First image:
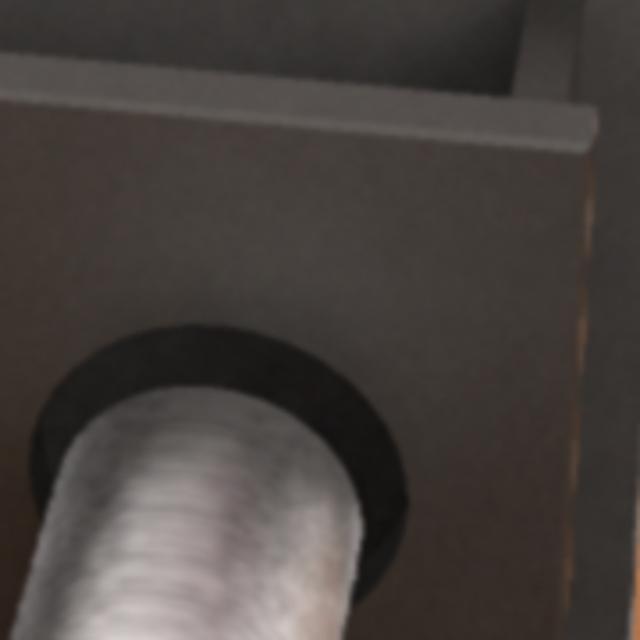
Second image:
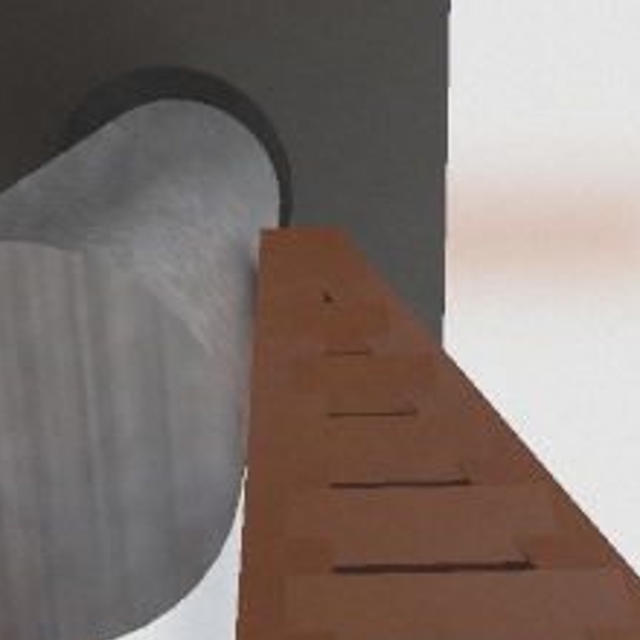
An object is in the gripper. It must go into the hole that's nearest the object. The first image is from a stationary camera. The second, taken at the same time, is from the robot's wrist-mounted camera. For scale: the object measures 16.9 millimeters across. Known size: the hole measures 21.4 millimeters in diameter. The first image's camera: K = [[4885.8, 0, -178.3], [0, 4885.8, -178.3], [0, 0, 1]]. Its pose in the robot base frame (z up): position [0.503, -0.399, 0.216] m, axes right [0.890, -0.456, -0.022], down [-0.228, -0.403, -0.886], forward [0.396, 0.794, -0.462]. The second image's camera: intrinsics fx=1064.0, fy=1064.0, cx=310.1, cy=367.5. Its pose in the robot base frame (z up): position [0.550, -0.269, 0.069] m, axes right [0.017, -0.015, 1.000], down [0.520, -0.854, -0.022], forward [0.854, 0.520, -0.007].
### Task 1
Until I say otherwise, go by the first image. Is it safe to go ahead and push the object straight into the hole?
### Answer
Yes. It's lined up and straight, so push it straight in.
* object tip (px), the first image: [207, 515]
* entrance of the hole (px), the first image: [216, 485]
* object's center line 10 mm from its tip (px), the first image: [180, 624]
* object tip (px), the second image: [179, 203]
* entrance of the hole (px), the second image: [171, 192]
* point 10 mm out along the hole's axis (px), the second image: [155, 214]
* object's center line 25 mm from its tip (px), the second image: [132, 278]
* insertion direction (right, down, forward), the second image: [0.00, -0.33, 0.94]
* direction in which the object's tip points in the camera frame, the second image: [0.00, -0.33, 0.94]
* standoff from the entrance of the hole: 4.6 mm
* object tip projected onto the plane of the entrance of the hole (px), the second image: [185, 193]
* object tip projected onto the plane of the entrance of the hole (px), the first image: [219, 467]
